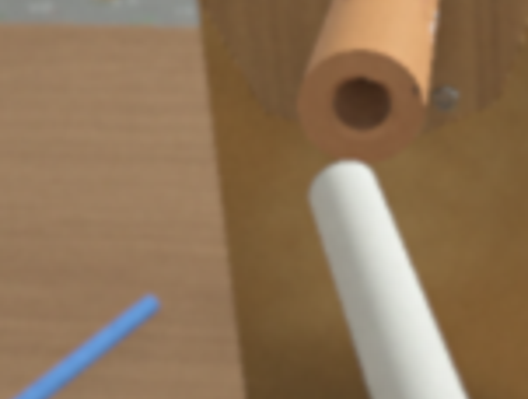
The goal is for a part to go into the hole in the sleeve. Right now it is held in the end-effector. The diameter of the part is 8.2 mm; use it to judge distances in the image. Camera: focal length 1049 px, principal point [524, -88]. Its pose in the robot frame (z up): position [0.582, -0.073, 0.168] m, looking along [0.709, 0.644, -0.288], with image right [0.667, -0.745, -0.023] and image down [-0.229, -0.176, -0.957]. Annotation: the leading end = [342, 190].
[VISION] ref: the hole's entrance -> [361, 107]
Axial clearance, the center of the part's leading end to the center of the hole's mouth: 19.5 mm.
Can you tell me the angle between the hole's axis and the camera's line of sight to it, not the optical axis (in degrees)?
27.9 degrees
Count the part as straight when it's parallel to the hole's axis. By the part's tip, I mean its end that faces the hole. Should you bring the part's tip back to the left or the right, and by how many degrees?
The right, 20.5°
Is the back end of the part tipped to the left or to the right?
right
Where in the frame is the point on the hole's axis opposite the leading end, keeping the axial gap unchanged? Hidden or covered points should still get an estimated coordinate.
[343, 180]
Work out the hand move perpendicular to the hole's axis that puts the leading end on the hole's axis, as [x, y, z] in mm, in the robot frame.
[0.2, -0.2, 1.3]
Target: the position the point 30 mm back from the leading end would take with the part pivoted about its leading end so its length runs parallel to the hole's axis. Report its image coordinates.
[302, 357]
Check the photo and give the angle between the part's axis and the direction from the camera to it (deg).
38.9 degrees
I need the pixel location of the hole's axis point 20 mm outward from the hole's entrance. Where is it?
[343, 182]
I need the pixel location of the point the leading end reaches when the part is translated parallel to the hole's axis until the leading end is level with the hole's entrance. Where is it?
[360, 116]
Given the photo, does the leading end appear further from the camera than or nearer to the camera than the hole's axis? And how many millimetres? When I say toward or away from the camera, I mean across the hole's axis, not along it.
Further, 1.3 mm
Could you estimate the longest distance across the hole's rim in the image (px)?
60 px
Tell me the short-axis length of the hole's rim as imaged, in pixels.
53 px
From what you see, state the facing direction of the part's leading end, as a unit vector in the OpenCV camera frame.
[-0.37, -0.37, 0.85]
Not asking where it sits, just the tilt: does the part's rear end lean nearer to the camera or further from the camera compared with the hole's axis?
Further
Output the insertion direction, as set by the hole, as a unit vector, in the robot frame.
[0.72, 0.69, 0.00]
